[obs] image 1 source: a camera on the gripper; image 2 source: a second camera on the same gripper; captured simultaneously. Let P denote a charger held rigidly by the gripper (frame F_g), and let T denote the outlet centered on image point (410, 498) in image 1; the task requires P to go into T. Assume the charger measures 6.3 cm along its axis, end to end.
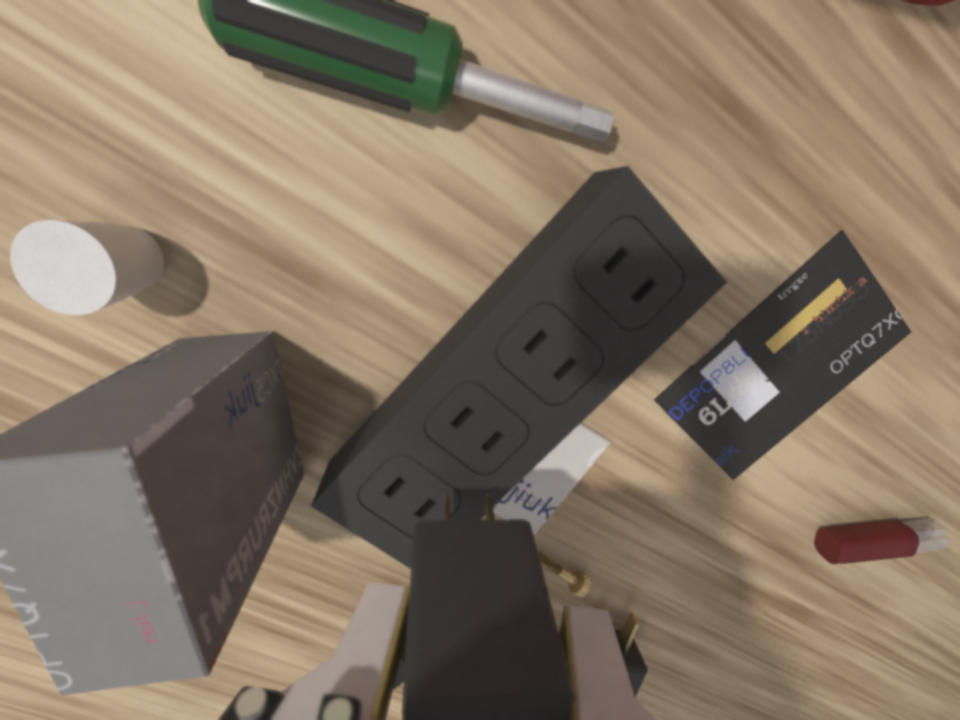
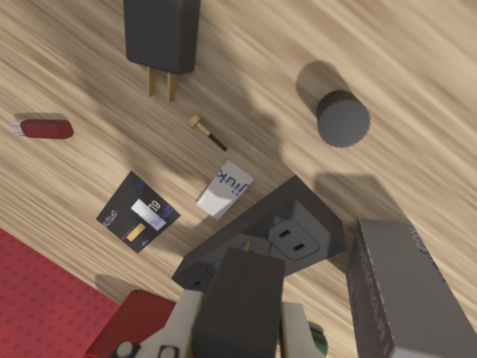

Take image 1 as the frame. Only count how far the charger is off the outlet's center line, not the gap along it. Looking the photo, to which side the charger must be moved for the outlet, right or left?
Left
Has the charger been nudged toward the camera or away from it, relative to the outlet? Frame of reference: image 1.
Toward it
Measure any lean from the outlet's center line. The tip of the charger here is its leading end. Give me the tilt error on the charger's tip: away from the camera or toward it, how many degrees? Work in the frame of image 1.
Toward the camera, 5°
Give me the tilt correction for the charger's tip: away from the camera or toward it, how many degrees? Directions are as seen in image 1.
Away from the camera, 5°
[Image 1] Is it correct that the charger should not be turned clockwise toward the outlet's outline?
No
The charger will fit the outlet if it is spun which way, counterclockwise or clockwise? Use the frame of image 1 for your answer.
clockwise
